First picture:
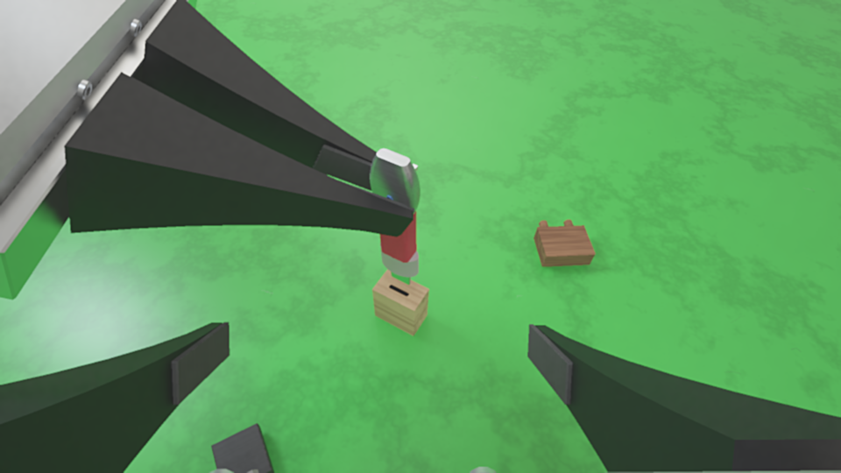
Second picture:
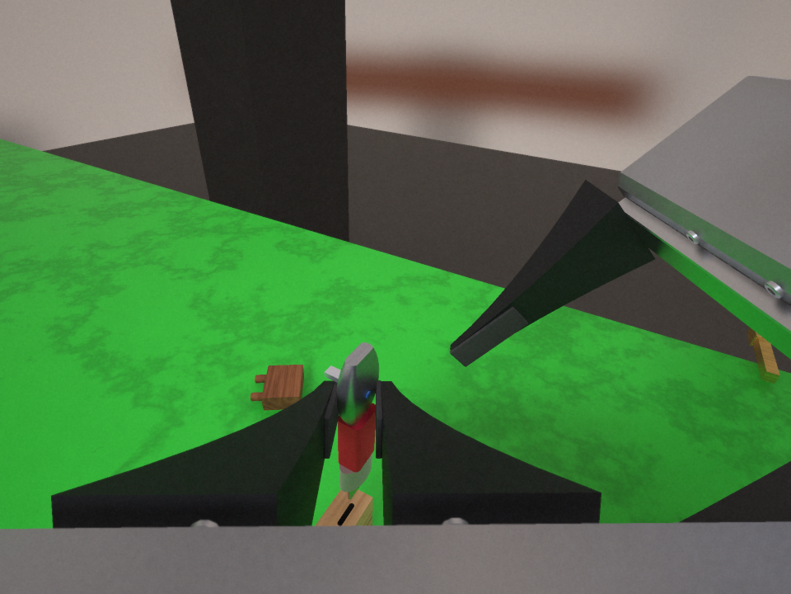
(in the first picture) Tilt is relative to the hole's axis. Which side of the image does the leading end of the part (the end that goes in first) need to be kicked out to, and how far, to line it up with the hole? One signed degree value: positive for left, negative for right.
2°

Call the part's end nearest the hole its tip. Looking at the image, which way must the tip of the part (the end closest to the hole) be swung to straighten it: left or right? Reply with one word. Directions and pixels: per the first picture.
left

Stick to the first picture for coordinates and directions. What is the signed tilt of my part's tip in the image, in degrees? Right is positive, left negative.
2°

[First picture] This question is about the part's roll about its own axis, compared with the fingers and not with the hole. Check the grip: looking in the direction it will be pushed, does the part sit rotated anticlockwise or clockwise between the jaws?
It sits rotated clockwise between the jaws.

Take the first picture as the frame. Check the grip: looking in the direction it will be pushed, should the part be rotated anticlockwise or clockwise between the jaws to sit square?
It should be rotated anticlockwise between the jaws.

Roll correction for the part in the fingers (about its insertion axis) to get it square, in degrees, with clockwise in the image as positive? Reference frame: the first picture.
-30°

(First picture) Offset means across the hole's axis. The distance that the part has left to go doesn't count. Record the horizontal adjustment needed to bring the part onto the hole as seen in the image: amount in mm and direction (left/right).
1.1 mm left

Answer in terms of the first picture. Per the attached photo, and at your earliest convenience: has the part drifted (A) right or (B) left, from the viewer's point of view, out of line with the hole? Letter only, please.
A

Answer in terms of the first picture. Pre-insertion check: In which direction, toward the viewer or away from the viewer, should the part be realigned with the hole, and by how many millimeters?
Away from the viewer, 4.5 mm

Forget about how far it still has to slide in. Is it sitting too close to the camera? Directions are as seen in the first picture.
Yes

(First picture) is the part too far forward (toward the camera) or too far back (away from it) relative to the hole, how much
too far forward, 4.5 mm
